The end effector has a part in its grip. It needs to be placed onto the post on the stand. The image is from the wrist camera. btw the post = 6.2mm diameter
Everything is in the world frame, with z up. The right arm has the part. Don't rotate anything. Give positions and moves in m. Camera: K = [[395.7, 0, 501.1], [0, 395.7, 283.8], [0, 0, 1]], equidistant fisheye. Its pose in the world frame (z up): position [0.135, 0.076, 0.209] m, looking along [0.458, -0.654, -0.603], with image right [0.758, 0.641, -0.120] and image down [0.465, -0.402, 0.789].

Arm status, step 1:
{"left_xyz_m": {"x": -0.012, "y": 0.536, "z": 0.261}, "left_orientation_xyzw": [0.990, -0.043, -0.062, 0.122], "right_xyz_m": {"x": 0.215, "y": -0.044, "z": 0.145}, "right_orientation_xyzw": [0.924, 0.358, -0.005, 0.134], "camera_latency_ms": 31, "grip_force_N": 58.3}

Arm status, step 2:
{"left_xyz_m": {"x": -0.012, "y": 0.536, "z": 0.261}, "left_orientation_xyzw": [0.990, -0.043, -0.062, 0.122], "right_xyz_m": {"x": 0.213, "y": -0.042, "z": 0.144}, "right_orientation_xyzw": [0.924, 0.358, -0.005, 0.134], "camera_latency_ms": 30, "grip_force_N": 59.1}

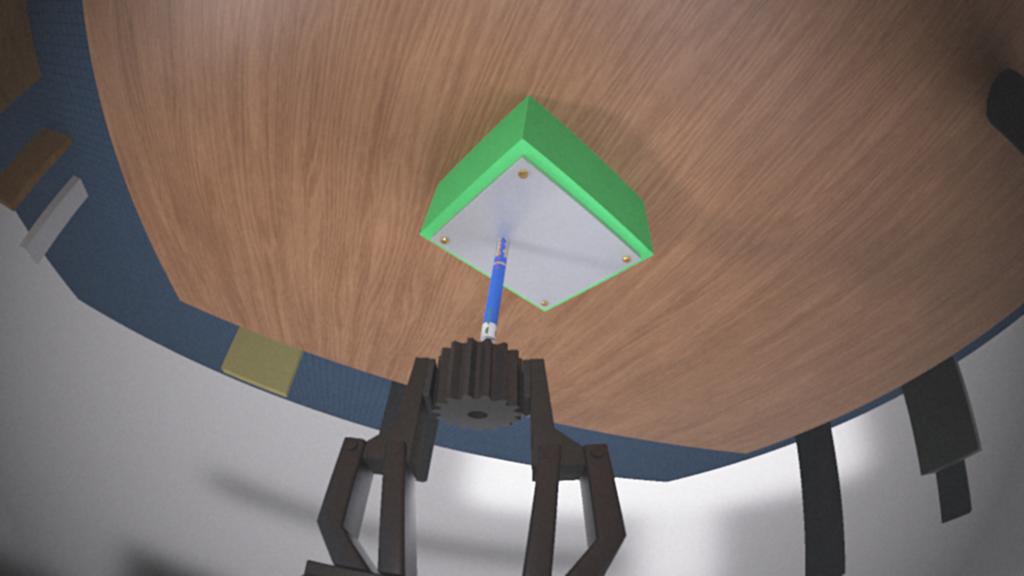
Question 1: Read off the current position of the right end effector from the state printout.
{"x": 0.213, "y": -0.042, "z": 0.144}

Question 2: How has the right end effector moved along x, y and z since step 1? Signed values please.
{"x": -0.002, "y": 0.002, "z": -0.001}
